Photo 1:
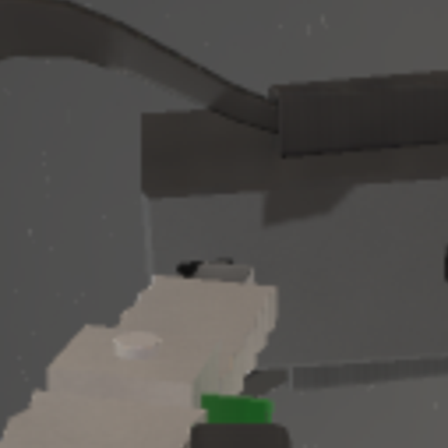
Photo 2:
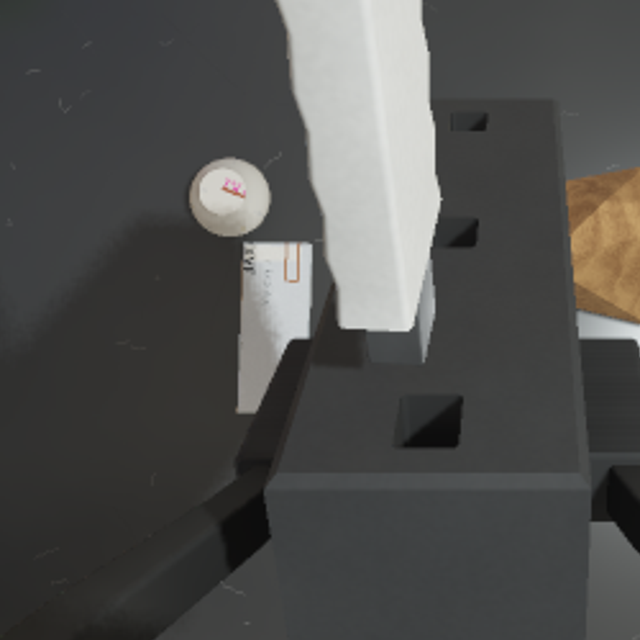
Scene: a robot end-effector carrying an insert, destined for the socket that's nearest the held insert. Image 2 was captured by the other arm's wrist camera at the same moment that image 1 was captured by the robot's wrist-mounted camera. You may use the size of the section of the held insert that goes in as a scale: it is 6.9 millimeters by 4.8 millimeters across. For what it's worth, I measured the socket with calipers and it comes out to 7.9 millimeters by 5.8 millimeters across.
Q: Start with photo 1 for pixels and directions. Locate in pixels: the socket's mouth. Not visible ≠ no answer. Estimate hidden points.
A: (206,281)

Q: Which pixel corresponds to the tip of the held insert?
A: (228,280)

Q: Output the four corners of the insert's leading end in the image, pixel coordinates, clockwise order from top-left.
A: (203,260), (254,265), (253,300), (202,295)

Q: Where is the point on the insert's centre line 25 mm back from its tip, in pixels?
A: (185,344)

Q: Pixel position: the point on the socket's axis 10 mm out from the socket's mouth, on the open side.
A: (209,303)

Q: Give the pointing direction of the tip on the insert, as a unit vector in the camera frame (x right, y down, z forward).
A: [0.23, -0.36, 0.90]

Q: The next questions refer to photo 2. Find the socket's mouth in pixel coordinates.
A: (428,420)

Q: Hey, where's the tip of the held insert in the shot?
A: (403,335)

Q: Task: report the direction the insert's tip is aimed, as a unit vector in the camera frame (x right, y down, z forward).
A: [0.01, 0.71, 0.71]

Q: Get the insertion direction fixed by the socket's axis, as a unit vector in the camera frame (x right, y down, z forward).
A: [0.00, 0.87, 0.50]

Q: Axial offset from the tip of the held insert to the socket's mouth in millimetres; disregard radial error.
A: 7 mm

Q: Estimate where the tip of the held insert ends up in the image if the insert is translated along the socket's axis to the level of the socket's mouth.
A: (407,402)

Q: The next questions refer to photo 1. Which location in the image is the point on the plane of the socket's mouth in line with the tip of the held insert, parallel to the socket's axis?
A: (225,264)

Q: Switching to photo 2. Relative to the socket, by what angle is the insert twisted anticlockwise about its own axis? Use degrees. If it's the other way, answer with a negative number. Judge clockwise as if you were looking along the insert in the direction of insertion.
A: -5

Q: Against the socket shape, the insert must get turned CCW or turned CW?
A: CCW

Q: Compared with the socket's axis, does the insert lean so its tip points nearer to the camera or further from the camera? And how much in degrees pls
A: 15° further

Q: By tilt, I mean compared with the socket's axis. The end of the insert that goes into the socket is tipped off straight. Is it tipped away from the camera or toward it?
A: away

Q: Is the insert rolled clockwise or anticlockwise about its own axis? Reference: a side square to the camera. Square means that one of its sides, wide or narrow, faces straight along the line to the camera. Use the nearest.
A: Clockwise

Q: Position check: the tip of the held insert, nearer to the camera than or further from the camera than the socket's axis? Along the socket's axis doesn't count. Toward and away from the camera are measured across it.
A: Further

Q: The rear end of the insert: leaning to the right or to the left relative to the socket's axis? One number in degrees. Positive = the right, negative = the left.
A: -2

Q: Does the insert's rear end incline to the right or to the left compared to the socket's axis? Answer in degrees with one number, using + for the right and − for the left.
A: -2

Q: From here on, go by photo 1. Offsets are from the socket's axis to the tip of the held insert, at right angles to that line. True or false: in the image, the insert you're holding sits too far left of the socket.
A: False
